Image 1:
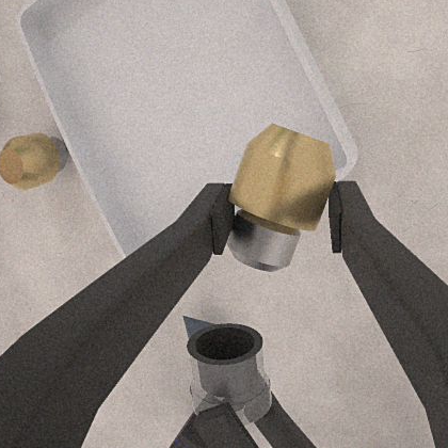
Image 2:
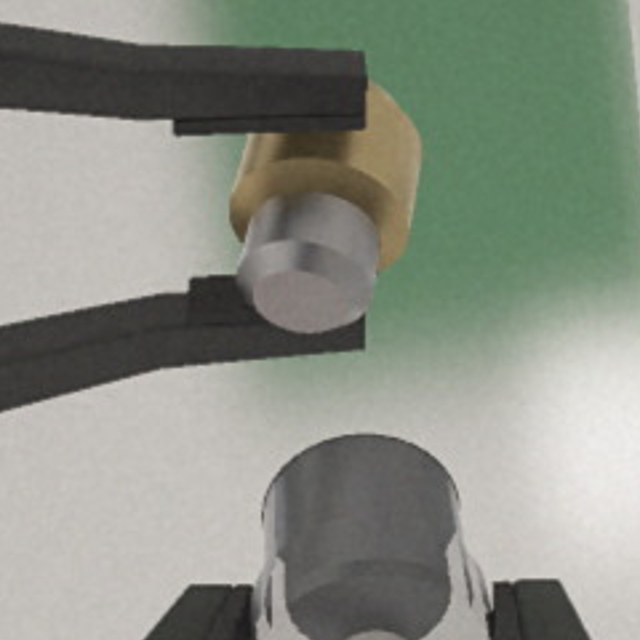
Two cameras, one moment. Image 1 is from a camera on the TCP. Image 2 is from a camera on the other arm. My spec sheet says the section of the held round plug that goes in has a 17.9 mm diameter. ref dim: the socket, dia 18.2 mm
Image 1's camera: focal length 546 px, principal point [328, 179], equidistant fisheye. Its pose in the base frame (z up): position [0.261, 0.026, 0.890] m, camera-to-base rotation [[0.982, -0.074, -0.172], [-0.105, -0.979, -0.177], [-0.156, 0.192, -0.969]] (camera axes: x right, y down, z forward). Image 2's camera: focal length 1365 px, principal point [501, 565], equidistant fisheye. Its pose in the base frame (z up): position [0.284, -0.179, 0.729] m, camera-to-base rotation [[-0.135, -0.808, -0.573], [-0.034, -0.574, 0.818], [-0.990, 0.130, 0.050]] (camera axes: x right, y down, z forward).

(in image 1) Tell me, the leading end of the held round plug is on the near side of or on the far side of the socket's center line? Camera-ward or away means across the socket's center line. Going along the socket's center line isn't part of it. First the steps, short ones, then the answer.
Image 1: tip at [255, 262], socket at [224, 343]
Image 2: tip at [300, 302], socket at [361, 515]
Let g be the gap along the axis, d the offset away from image 1's camera, and s the offset to the right in image 1
s ≈ 10.5 mm
In image 1 it looks 20.6 mm out along the axis: 0.84 g + 0.54 d - 0.02 s = 20.6
In image 2 it looks -5.6 mm across the axis (right is positive): 0.98 d + 0.22 s = -5.6
Solving: g = 30.0 mm, d = -8.1 mm
=> near side
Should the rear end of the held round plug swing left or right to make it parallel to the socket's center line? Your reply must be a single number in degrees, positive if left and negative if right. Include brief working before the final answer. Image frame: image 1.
Tip at [255, 262]
30 mm back along its center line: [293, 155]
If it were straight, that would be at [249, 151]
The difference has a component of 45.1 px right
At about 3.93 px/mm, that's 45.1 / 3.93 = 11.5 mm
Its rear end leans asin(11.5 / 30) = 23° that way, so its tip points left
=> 23
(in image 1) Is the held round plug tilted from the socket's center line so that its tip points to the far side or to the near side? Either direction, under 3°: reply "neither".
near side
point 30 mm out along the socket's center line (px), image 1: [215, 252]
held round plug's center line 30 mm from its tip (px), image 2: [336, 142]
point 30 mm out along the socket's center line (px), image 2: [349, 376]
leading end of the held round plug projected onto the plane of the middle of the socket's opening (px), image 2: [303, 435]
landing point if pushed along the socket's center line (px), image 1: [261, 355]
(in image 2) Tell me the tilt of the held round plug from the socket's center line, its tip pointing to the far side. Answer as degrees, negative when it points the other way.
21
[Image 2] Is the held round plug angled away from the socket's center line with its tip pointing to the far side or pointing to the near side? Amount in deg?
far side, 21°
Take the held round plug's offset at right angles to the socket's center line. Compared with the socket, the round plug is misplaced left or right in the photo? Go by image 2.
Left
